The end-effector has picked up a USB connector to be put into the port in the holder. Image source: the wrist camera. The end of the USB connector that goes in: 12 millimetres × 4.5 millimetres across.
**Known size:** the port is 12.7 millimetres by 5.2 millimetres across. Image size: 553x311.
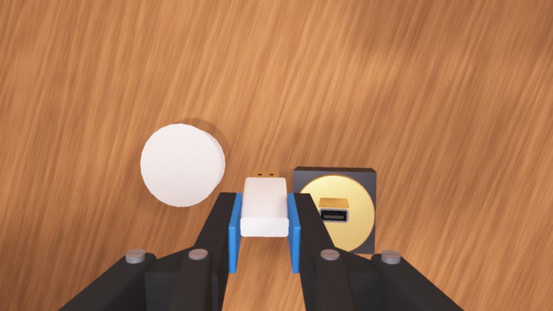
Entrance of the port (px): (333, 215)
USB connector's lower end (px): (265, 173)
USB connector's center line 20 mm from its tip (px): (265, 193)
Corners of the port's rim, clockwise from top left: (320, 209), (346, 210), (346, 221), (320, 220)
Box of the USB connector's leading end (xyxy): [253, 169, 278, 178]
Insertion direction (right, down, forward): [0.15, -0.07, 0.99]
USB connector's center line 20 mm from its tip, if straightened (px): (257, 179)
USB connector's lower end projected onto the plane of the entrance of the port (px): (270, 171)

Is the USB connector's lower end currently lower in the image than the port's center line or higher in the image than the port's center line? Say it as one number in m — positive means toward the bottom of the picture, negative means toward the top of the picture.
-0.022

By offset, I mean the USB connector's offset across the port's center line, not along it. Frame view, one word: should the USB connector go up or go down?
down

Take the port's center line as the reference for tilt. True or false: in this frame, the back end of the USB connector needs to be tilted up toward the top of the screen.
True

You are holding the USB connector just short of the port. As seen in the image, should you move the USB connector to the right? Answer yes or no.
Yes

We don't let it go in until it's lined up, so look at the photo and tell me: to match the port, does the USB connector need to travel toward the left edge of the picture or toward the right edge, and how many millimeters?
Toward the right edge, 32 mm

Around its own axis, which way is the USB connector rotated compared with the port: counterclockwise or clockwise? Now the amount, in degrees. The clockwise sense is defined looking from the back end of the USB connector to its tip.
Clockwise, 2°

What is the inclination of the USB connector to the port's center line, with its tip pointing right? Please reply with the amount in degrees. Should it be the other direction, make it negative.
-9
